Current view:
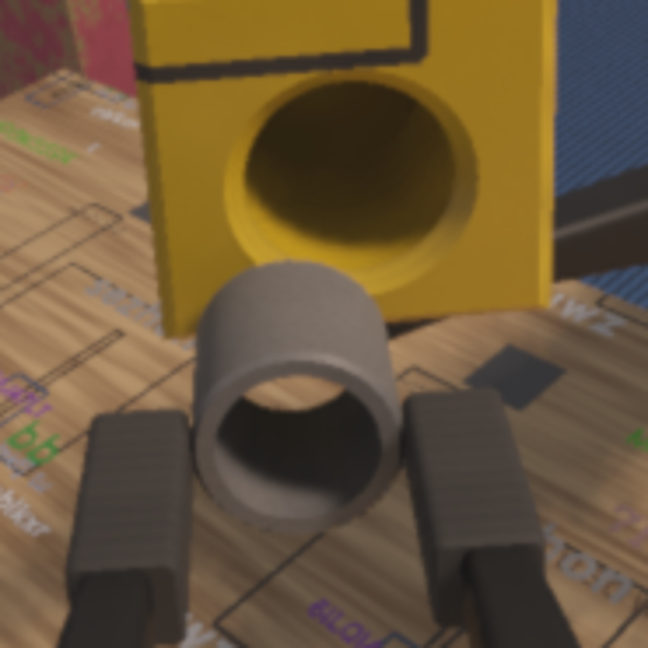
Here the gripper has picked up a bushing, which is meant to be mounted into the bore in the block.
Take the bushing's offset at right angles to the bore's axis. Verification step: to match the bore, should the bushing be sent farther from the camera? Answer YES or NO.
NO
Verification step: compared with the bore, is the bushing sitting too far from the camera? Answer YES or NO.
YES
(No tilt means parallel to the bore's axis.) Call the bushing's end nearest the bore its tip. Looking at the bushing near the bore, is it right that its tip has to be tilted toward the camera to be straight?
Yes
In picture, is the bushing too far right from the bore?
No
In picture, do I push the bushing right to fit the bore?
Yes
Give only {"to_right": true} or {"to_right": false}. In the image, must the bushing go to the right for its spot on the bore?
{"to_right": true}
